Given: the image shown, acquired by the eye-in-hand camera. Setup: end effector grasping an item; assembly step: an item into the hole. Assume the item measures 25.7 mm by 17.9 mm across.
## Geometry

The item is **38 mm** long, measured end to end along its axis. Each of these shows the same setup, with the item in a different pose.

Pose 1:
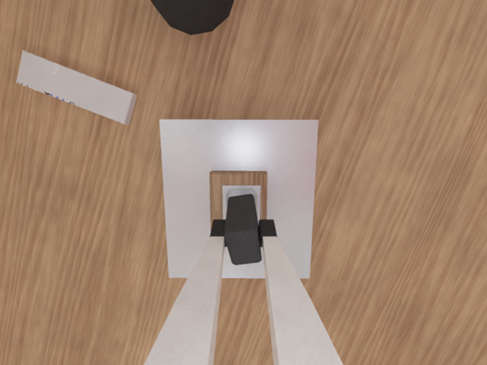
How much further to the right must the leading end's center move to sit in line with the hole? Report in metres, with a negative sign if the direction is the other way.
-0.0015
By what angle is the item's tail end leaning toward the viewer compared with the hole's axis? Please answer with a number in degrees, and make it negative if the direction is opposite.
-20.4
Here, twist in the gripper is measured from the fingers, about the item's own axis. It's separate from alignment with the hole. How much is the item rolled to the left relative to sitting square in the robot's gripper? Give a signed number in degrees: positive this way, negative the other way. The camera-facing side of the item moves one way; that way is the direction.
9.6
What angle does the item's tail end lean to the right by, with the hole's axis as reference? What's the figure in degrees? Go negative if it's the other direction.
1.5

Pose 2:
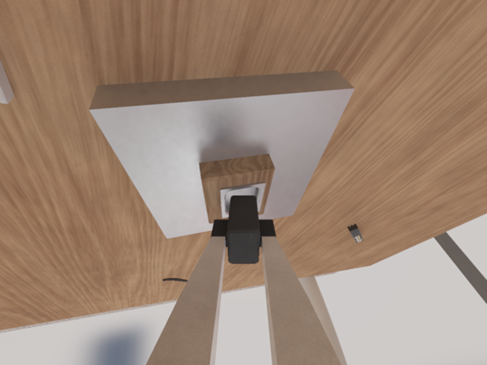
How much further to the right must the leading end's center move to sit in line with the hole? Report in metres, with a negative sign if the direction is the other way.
0.0005
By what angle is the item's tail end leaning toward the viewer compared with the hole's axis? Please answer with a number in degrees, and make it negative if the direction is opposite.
27.1
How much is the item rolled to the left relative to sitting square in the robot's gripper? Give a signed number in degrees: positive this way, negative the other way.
0.0
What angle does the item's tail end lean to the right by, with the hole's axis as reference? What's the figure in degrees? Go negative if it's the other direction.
-8.3

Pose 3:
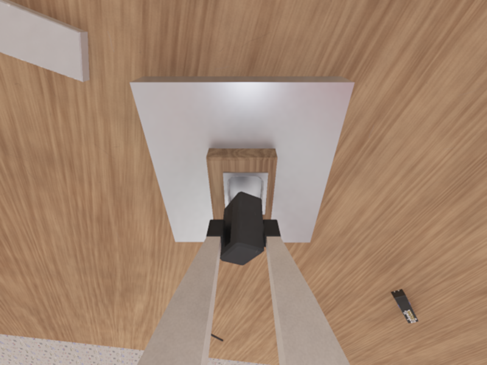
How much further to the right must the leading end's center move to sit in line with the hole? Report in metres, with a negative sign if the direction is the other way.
0.0020
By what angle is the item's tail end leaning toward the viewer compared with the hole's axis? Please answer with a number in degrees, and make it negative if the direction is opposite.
-12.3
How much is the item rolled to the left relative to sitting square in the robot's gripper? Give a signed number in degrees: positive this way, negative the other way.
-28.5
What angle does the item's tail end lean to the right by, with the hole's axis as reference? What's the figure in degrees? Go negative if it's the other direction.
-0.7

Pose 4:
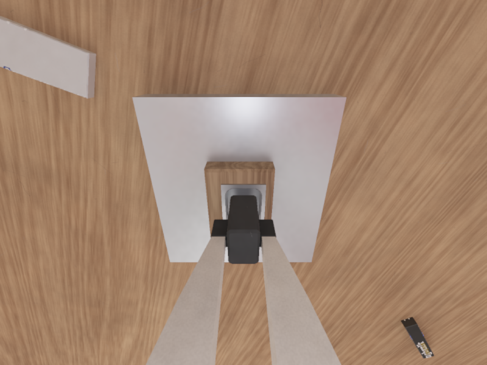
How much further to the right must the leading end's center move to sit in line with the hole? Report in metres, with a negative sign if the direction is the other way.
0.0000
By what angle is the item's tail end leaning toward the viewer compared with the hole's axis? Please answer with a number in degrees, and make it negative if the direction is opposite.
0.0
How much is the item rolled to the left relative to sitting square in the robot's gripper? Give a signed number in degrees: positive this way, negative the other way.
0.0
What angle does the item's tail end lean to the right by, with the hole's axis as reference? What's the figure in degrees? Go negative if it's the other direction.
0.0

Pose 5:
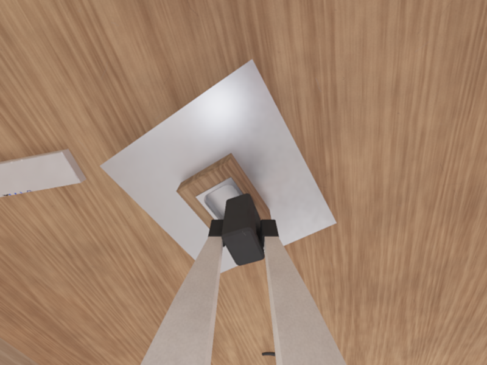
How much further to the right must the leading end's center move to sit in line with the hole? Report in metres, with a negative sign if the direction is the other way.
-0.0116
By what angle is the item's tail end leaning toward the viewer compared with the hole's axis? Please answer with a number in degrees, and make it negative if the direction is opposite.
0.0
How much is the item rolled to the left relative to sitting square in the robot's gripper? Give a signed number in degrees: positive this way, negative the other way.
20.6
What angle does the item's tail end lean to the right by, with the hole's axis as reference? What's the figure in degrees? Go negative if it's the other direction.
0.0

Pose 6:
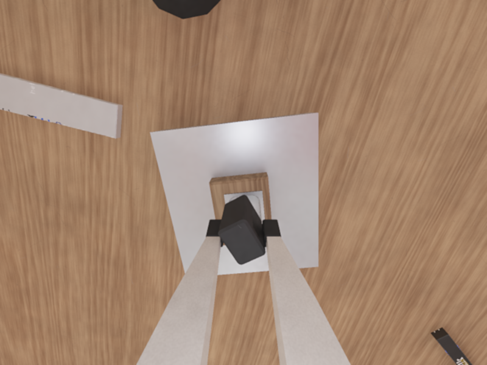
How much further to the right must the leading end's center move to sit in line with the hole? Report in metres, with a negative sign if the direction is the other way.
0.0018
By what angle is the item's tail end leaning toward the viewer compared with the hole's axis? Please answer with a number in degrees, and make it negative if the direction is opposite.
0.0
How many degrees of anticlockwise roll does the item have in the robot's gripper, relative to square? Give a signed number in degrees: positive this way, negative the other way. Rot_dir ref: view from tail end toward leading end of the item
29.1
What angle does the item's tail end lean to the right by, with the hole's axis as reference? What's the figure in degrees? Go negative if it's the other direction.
0.0

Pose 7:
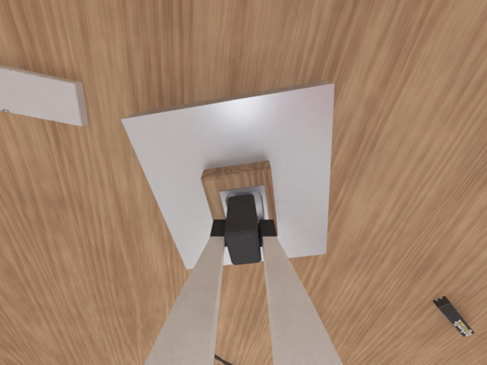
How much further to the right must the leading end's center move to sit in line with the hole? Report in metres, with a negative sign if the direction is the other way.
0.0018
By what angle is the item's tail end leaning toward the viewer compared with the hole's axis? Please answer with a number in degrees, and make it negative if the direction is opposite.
0.1
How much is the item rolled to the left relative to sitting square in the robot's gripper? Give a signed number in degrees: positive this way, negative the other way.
9.0
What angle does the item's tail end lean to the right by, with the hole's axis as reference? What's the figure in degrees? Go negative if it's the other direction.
-0.1

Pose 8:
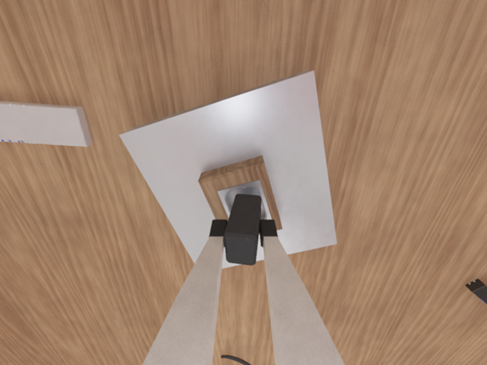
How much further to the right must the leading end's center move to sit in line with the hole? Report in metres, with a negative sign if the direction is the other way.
-0.0015
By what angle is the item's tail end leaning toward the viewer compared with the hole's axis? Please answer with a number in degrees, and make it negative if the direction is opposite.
-5.4
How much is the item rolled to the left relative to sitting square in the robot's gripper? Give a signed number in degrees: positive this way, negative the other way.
0.4
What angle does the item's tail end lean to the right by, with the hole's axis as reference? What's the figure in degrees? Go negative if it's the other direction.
-8.3
